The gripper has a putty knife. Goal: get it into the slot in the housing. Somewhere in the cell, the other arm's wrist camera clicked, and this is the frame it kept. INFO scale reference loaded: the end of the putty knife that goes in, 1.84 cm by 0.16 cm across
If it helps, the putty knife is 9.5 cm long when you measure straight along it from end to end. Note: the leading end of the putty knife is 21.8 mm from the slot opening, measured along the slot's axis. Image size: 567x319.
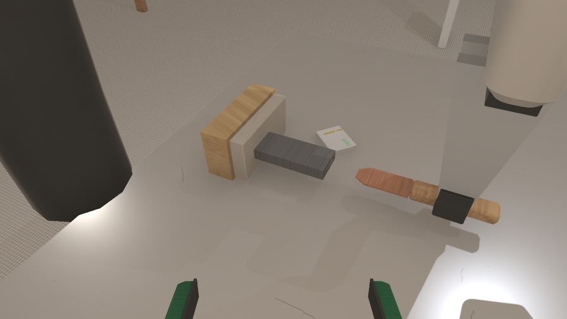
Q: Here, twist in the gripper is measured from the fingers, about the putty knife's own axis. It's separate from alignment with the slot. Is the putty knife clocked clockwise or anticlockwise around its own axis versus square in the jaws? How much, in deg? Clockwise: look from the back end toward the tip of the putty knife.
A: Anticlockwise, 2 degrees

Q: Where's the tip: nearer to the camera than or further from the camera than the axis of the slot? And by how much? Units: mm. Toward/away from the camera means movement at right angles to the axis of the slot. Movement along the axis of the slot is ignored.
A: Can't tell exactly from this view: probably between 7 mm nearer and 7 mm further. A closer look or another angle would help.

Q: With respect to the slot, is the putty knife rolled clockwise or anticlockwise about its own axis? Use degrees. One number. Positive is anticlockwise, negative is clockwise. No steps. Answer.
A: 0

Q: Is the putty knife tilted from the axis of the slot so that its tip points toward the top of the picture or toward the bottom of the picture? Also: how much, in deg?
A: 0 degrees

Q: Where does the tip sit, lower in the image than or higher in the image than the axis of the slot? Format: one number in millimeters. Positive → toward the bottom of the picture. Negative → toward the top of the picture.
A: 0

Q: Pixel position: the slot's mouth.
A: [329, 164]

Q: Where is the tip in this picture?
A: [357, 173]

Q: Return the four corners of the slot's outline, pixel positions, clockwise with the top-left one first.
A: [334, 155], [333, 158], [324, 174], [324, 171]

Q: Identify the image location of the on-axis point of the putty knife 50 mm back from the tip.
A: [426, 193]

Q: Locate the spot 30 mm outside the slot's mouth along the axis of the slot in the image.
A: [367, 176]

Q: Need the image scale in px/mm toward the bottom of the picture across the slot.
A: 1.3

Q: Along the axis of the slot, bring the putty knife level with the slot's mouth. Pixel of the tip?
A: [329, 164]

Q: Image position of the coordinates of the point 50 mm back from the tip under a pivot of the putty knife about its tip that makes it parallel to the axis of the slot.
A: [426, 194]
